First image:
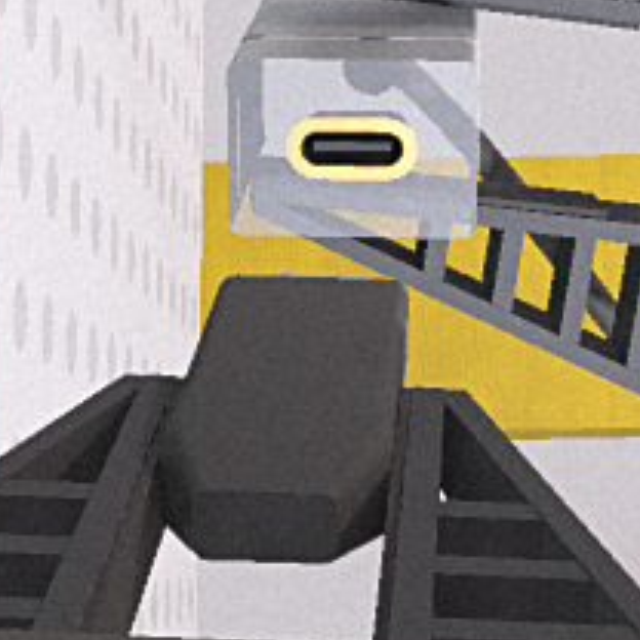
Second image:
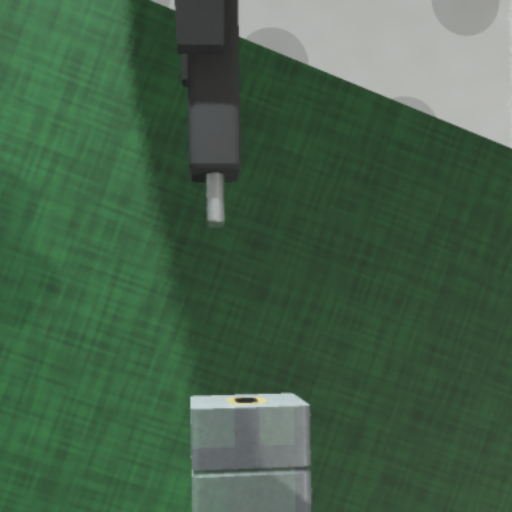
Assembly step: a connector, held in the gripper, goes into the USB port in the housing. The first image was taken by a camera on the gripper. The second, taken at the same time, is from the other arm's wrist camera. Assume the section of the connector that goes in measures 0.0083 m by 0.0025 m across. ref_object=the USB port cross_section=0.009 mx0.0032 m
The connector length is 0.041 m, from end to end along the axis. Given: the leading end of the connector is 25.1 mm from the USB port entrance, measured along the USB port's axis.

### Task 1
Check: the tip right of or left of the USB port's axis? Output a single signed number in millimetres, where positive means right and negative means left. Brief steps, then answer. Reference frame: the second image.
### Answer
Tip at [215, 224], USB port at [246, 400]
Gap along the axis ≈ 25.1 mm
Pushed straight in, it lands at [218, 400]
Its miss has a component of 27.3 px left
Scale that way ≈ 7.04 px/mm
Offset = 27.3 / 7.04 = 3.9 mm
Final answer: -3.9

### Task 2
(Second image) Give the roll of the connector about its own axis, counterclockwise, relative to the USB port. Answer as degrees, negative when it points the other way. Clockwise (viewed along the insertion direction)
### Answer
-1

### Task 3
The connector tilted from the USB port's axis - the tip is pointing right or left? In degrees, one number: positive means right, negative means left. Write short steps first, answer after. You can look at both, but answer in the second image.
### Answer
Tip at [215, 224]
20 mm back along its center line: [213, 84]
If it were straight, that would be at [213, 84]
The difference has a component of 0.0 px right
At about 7.06 px/mm, that's 0.0 / 7.06 = 0.0 mm
Its back end leans asin(0.0 / 20) = 0° that way
Final answer: 0

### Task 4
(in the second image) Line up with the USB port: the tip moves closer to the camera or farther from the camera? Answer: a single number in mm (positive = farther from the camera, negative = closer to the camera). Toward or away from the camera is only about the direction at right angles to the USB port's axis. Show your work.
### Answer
The second image: tip at [215, 224], USB port at [246, 400]
The first image: tip at [321, 288], USB port at [352, 148]
Let g be the gap along the axis, d the offset away from the second image's camera, and s the offset to the right in the second image
s ≈ -3.9 mm
In the second image it looks 25.1 mm out along the axis: 1.0 g + 0.09 d = 25.1
In the first image it looks 0.2 mm across the axis (right is positive): -0.98 d - 0.18 s = 0.2
Solving: g = 25.1 mm, d = 0.5 mm
Final answer: -0.5

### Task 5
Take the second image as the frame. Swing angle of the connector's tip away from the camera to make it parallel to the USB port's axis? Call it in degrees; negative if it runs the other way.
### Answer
0

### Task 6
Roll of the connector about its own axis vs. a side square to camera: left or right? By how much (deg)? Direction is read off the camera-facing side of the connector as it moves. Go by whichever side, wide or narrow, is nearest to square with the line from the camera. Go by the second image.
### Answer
Right, 1°
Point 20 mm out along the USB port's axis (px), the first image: [335, 218]
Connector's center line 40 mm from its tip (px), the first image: [266, 523]
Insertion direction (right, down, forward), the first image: [0.02, -0.17, 0.98]
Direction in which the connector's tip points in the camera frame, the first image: [0.02, -0.17, 0.98]
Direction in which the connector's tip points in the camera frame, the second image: [0.02, 1.00, 0.01]
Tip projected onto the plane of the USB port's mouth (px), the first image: [344, 191]

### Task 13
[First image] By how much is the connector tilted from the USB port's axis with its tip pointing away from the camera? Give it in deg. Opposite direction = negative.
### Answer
0

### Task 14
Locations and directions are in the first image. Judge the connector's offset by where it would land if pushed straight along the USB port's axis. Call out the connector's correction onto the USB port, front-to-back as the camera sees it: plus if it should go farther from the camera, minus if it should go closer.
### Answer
-3.9 mm

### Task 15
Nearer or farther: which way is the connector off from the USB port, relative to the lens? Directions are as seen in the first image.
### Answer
Farther
